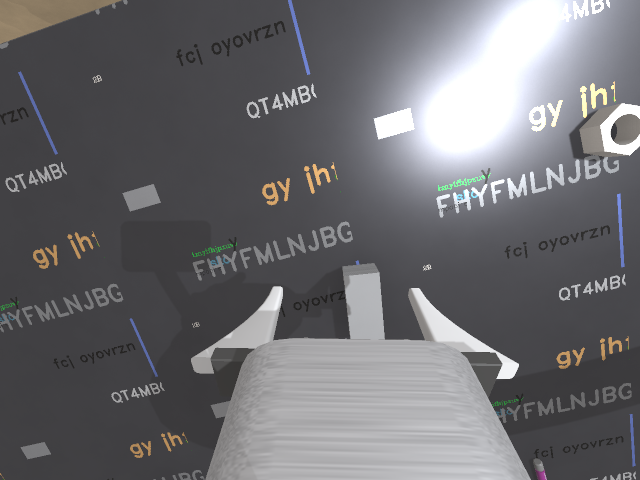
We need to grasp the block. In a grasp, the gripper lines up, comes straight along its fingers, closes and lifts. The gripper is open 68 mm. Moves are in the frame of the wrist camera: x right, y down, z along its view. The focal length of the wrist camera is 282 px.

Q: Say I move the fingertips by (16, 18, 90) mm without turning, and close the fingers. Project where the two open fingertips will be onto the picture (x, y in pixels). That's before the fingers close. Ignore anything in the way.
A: (315, 292) and (394, 293)

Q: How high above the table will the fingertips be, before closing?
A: 4 mm

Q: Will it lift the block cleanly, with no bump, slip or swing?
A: Yes.
